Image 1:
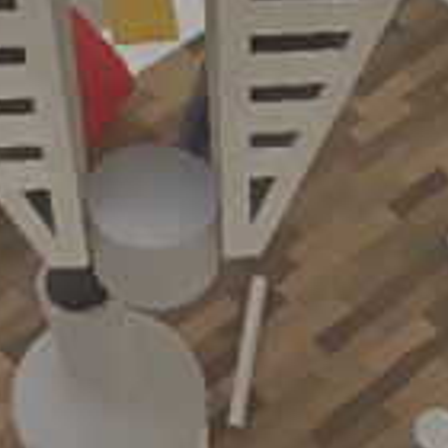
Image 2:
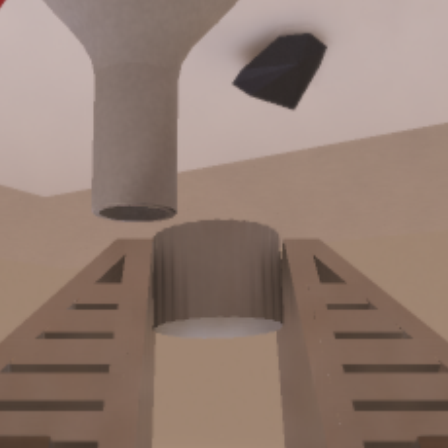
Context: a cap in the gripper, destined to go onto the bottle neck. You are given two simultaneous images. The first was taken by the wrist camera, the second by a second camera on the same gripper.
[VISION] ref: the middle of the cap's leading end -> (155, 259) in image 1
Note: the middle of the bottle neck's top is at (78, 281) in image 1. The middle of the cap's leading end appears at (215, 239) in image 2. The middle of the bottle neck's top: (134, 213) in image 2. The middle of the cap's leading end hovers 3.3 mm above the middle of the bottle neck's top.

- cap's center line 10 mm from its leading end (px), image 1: (152, 202)
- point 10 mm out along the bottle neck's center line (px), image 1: (66, 236)
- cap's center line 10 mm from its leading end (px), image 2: (218, 317)
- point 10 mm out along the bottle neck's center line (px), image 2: (132, 292)
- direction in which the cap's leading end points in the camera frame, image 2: [-0.02, -0.97, 0.24]
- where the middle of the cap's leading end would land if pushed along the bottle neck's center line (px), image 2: (215, 213)
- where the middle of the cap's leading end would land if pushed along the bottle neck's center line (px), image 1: (157, 273)

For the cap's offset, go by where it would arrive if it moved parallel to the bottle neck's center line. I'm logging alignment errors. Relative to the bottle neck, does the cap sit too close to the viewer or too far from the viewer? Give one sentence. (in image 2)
It sits too close to the viewer.

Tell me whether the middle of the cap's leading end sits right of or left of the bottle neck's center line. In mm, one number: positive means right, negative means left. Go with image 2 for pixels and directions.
10.3

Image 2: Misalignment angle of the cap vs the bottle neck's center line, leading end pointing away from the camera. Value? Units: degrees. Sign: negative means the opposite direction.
6

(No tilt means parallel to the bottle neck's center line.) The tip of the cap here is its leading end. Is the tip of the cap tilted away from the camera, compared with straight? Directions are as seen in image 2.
Yes

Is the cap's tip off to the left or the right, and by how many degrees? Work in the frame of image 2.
The left, 2°

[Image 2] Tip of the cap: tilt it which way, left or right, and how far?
2° to the right
